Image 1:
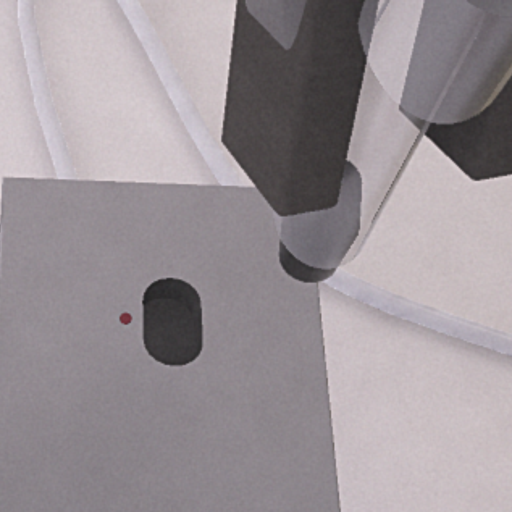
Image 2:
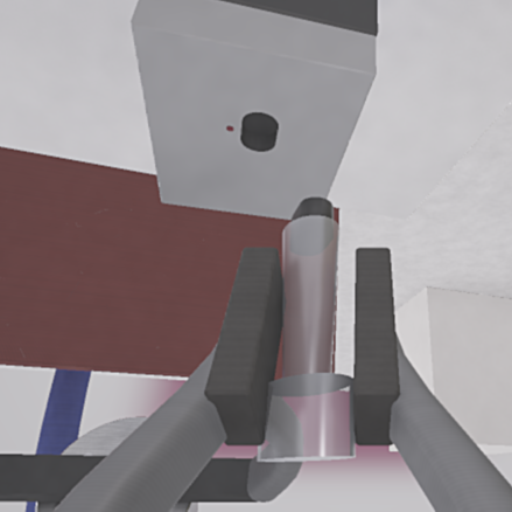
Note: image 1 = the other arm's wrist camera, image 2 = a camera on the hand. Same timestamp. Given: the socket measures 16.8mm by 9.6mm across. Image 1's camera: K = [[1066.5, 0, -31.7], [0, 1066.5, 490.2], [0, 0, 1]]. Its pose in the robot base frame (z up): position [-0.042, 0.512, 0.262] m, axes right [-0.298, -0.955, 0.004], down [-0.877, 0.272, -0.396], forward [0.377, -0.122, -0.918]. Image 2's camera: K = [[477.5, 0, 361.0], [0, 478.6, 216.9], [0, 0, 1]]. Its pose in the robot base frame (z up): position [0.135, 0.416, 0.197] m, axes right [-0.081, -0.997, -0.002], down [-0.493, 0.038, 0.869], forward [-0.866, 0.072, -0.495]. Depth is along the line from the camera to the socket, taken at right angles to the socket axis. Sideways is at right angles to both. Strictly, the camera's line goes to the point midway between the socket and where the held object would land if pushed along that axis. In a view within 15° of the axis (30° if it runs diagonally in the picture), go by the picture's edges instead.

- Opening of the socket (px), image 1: (172, 321)
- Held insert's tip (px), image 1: (308, 239)
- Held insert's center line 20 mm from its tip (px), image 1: (360, 144)
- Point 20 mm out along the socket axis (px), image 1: (197, 246)
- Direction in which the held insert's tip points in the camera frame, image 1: [-0.03, 0.38, 0.93]
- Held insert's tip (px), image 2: (312, 211)
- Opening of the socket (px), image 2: (259, 133)
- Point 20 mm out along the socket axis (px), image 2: (250, 196)
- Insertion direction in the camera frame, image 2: [0.00, -0.87, 0.49]
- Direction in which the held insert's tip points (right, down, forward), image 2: [-0.02, -0.88, 0.47]
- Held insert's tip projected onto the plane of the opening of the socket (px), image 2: (316, 141)
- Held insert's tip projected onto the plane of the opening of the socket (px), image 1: (267, 322)
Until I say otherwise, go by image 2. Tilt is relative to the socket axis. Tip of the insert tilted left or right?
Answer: Left
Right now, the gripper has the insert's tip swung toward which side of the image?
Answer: Left
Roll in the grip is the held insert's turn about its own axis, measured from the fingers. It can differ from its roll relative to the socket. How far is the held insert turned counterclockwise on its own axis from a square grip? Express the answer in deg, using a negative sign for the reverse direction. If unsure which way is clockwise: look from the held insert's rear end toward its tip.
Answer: -23
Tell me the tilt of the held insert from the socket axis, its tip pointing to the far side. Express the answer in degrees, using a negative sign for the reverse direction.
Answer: -1
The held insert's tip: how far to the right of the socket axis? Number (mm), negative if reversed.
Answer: +15
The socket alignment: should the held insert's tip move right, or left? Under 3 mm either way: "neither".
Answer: Left
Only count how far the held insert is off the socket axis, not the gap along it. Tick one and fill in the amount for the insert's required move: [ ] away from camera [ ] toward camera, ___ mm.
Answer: Toward camera, 1 mm
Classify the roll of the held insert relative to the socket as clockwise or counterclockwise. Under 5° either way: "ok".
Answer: Clockwise
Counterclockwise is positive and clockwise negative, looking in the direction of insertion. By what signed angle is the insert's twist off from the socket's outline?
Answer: -8°
